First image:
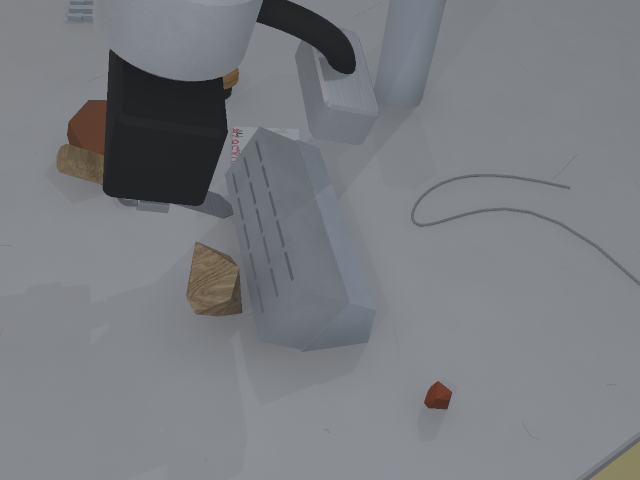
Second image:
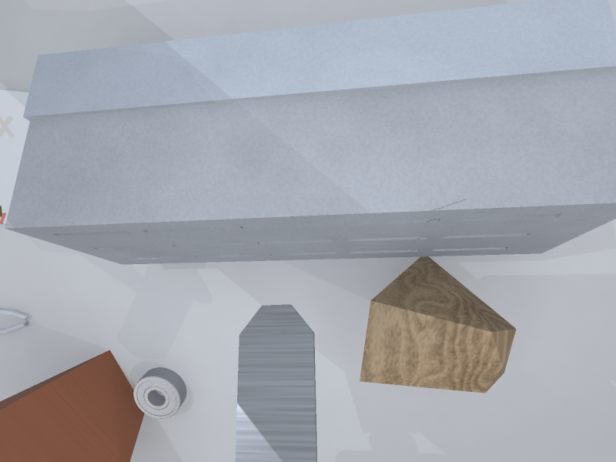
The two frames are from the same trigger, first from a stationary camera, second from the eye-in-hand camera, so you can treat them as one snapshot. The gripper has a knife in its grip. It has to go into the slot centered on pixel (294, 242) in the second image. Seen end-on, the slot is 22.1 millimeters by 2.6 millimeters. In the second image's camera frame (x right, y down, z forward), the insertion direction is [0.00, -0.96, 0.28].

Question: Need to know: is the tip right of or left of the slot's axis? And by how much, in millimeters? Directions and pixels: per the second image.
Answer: left, 4.9 mm

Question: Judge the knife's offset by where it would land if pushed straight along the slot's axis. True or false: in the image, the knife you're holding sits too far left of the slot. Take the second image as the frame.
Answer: True

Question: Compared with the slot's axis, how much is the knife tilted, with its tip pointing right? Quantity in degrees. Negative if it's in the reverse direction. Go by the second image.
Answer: -1

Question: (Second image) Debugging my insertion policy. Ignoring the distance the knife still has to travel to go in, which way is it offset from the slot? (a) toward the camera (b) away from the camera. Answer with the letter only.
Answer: b

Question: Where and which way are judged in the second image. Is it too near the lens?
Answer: No

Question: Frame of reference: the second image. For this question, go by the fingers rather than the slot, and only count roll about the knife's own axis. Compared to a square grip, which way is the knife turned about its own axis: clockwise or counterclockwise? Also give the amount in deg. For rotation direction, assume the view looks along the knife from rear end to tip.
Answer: counterclockwise, 10°
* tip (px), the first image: (232, 209)
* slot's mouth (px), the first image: (259, 220)
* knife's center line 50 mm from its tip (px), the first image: (160, 187)
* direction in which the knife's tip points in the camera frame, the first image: [0.78, 0.24, 0.58]
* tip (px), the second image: (276, 305)
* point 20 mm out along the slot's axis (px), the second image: (294, 312)
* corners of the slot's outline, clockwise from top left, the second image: (256, 242), (332, 239), (333, 241), (259, 244)
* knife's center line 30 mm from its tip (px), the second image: (276, 420)
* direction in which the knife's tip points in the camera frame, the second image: [-0.02, -0.96, 0.28]
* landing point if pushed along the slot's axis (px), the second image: (278, 245)
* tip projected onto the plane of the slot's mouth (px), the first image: (255, 217)

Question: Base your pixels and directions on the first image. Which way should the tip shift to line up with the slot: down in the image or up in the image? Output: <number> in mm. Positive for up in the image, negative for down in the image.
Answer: -1.2

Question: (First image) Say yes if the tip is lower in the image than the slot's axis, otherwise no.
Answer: no

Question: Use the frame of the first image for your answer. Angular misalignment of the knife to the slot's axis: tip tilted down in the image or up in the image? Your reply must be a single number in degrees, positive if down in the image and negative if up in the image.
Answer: -1
